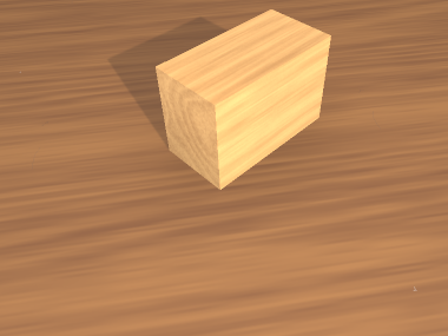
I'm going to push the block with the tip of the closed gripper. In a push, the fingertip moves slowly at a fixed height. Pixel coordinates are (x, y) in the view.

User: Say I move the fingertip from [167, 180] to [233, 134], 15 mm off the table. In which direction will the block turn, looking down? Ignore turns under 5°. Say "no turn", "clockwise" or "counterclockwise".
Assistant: counterclockwise
